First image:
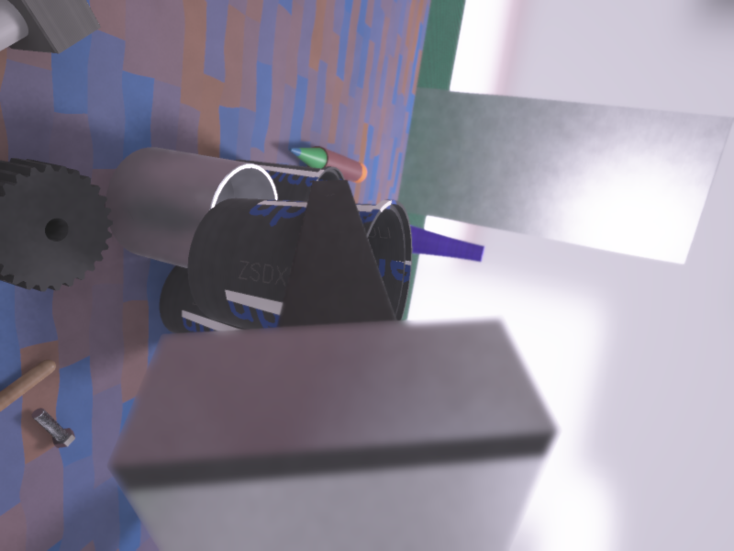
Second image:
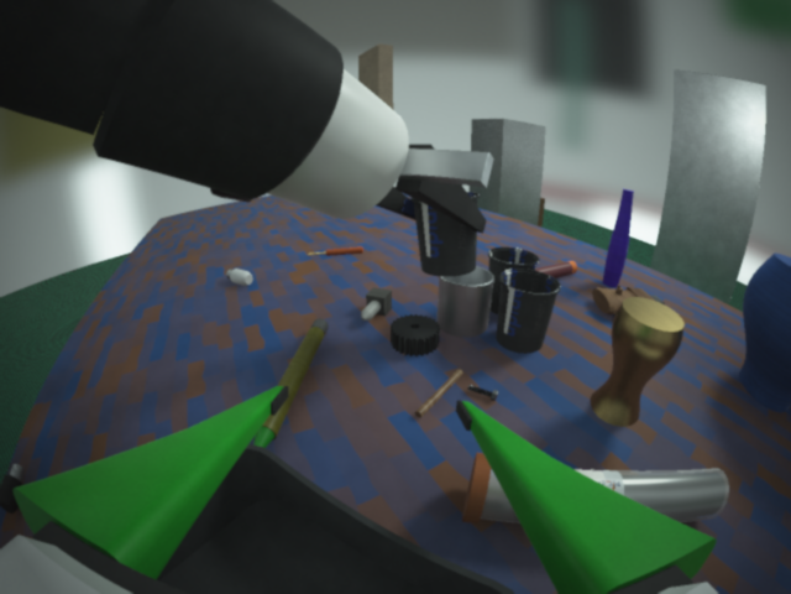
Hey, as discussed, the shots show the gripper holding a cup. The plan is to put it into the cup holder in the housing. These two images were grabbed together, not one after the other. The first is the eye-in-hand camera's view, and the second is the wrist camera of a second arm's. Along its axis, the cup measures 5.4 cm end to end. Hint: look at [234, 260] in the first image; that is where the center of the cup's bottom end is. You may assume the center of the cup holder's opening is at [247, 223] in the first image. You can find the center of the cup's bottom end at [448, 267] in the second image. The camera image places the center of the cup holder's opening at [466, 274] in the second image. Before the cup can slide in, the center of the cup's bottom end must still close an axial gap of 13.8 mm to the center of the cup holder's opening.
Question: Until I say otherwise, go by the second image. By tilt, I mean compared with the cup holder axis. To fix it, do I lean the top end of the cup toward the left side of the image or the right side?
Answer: Right side
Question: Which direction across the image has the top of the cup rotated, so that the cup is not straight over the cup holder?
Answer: Left
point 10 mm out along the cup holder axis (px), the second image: [467, 263]
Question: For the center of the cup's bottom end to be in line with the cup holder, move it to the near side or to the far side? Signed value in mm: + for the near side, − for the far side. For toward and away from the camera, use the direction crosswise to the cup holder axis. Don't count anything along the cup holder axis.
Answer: -23
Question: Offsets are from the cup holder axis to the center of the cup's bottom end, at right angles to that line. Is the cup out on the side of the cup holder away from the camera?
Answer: No
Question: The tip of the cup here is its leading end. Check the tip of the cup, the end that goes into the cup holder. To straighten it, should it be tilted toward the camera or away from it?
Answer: Away from it
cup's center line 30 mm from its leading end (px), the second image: [447, 227]
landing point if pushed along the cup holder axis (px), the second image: [447, 284]
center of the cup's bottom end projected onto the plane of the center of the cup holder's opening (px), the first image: [200, 251]
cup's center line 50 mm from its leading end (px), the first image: [374, 283]
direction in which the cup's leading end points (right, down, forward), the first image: [-0.92, -0.15, 0.36]
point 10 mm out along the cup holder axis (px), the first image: [269, 228]
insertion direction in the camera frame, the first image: [-0.93, -0.22, 0.30]
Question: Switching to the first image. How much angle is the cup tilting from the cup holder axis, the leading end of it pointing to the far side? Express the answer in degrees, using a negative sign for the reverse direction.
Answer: 3.6
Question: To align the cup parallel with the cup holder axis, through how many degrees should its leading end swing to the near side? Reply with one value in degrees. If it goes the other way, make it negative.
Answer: 3.6
